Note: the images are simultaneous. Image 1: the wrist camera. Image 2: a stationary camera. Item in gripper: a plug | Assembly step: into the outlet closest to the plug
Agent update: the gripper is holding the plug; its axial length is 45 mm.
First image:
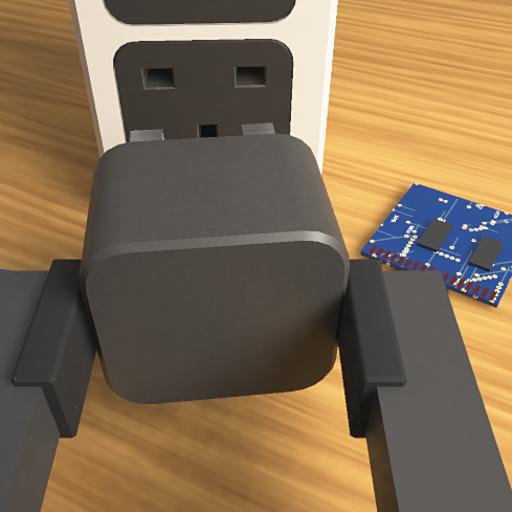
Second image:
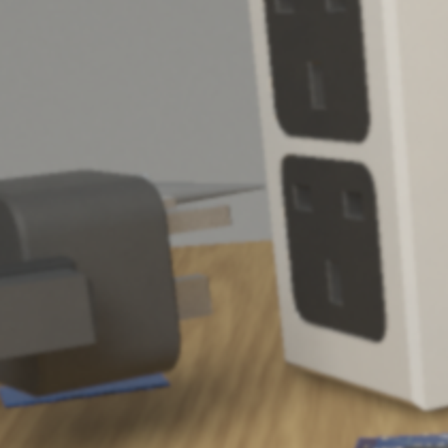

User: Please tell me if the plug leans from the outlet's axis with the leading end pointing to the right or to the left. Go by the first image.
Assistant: left
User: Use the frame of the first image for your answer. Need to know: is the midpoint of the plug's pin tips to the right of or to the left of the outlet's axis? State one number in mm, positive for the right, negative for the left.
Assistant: -0.2
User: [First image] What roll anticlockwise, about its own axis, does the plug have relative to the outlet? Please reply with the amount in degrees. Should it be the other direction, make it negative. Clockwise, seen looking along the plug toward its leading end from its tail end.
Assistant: 0
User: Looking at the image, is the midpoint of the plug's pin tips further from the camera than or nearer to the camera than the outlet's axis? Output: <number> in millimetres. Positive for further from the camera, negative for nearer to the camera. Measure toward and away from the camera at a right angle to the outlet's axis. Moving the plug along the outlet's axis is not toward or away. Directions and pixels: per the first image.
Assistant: -1.9
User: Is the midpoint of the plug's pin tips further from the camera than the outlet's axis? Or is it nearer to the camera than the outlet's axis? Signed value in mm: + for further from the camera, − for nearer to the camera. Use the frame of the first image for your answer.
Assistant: -1.9
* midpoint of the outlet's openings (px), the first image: (206, 114)
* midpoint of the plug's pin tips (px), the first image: (205, 174)
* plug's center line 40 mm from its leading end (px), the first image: (218, 308)
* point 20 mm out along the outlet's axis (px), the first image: (206, 157)
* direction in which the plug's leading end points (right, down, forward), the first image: [-0.11, -0.69, 0.72]
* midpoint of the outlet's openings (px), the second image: (331, 247)
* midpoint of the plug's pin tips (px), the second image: (202, 257)
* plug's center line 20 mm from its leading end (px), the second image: (112, 271)
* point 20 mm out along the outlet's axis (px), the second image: (246, 260)
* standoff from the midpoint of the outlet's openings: 29.6 mm
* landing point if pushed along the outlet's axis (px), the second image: (330, 238)
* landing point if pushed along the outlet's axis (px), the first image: (206, 107)
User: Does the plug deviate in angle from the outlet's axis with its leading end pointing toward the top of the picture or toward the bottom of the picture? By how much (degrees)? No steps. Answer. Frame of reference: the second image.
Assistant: 0 deg
